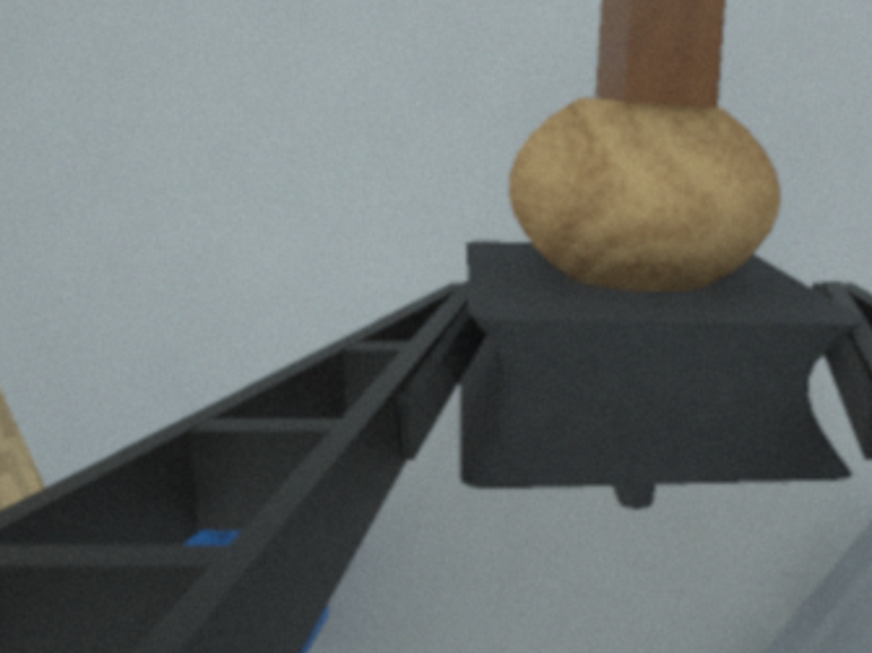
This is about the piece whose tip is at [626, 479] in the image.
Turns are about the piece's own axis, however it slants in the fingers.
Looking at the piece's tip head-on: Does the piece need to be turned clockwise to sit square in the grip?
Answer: no
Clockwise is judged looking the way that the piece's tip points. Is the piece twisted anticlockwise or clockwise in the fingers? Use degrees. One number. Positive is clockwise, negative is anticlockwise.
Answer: -13
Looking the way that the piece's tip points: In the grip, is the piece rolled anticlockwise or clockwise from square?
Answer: anticlockwise
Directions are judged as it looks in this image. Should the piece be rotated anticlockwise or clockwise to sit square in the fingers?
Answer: clockwise
